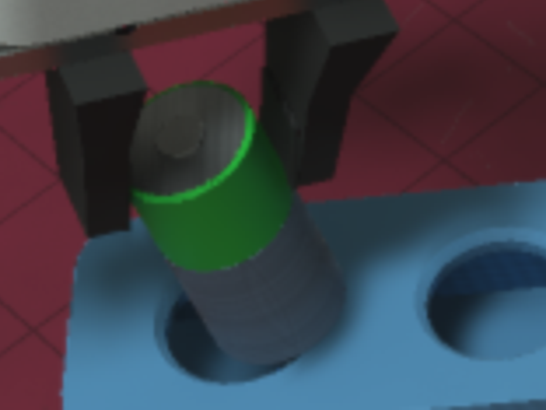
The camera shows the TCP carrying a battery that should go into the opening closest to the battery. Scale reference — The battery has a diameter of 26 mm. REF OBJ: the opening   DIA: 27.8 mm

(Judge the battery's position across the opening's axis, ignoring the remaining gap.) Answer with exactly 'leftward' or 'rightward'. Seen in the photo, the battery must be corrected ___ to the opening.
leftward
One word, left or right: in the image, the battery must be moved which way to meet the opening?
left
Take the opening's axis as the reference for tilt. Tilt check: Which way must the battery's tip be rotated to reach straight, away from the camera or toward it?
The tip must be rotated 2° toward the camera.
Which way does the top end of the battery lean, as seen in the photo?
Left
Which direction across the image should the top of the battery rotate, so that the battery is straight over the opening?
Right
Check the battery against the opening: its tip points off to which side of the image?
Right
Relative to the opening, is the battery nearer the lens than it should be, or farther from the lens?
Nearer
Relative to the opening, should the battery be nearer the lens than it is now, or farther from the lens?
Farther
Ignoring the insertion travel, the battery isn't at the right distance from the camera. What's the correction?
Move it farther from the camera.
